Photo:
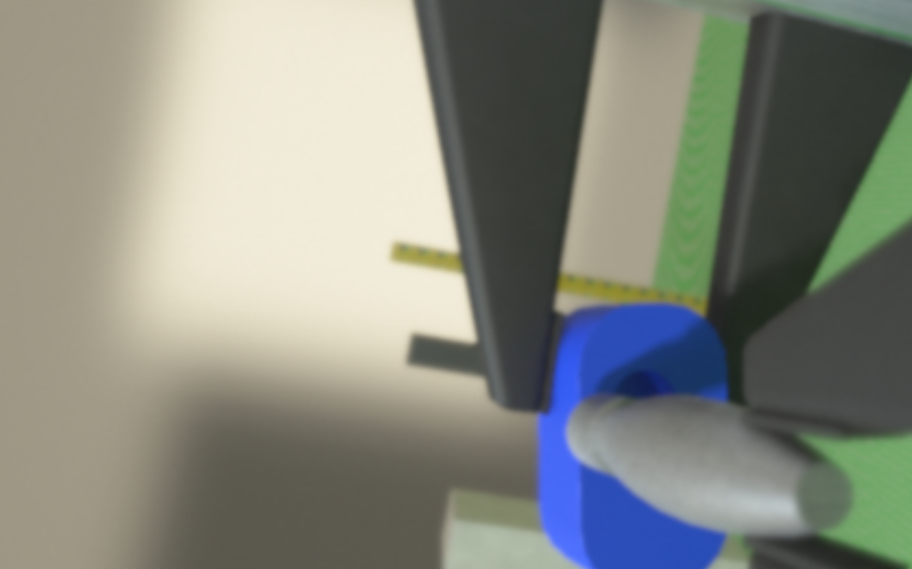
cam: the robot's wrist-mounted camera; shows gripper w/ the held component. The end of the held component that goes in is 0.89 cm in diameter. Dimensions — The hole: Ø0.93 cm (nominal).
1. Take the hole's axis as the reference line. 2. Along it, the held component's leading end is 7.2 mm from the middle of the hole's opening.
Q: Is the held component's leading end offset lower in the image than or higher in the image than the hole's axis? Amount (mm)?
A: Lower, 4.2 mm
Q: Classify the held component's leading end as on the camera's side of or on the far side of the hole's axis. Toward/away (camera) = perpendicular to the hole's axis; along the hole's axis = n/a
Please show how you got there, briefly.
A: Tip at (600, 430), hole at (644, 405)
Gap along the axis ≈ 7.2 mm
Pushed straight in, it lands at (580, 424)
Its miss has a component of 58.6 px towards the camera
Scale that way ≈ 7.21 px/mm
Offset = 58.6 / 7.21 = 8.1 mm
Answer: Camera's side
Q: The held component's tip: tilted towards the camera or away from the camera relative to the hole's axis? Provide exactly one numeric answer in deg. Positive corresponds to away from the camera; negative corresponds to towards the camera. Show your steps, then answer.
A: Tip at (600, 430)
50 mm back along its center line: (812, 493)
If it were straight, that would be at (840, 496)
The difference has a component of 26.9 px towards the camera
At about 11.31 px/mm, that's 26.9 / 11.31 = 2.4 mm
Its back end leans asin(2.4 / 50) = 3° that way, so its tip points away from the camera
Answer: 3
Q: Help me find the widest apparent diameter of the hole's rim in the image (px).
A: 72 px
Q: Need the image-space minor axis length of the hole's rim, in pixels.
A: 65 px
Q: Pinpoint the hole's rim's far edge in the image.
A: (675, 413)
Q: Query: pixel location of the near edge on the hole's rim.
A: (612, 398)
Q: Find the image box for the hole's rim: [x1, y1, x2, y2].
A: [611, 370, 676, 441]
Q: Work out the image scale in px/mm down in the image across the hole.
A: 7.7
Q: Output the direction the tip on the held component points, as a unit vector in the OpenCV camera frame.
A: [-0.30, 0.05, 0.95]
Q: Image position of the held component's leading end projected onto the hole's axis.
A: (667, 410)
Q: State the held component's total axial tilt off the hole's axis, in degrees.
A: 3°
